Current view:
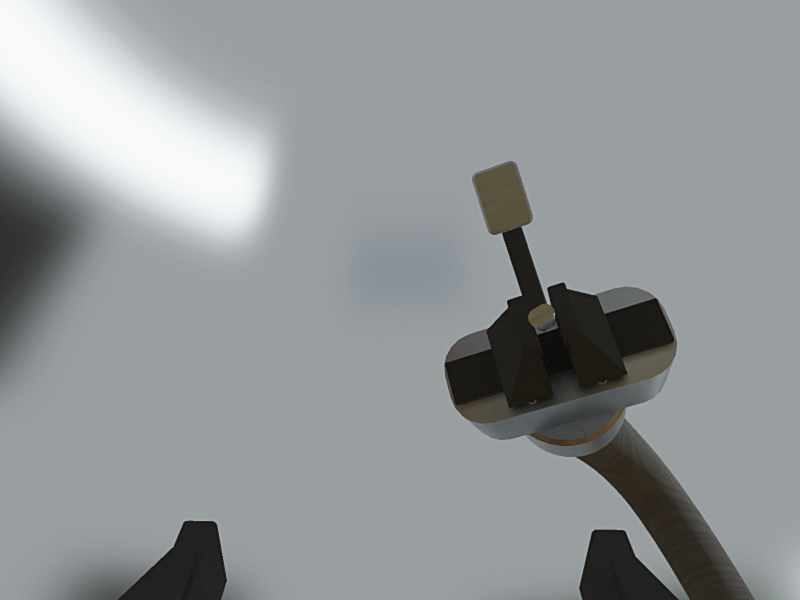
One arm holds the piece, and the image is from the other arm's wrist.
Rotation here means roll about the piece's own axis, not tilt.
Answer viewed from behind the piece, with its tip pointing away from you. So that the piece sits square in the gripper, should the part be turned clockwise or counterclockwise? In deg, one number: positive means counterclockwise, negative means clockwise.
15

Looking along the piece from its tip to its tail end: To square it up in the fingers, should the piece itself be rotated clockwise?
Yes

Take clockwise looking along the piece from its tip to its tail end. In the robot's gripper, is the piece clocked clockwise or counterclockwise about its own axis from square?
Counterclockwise
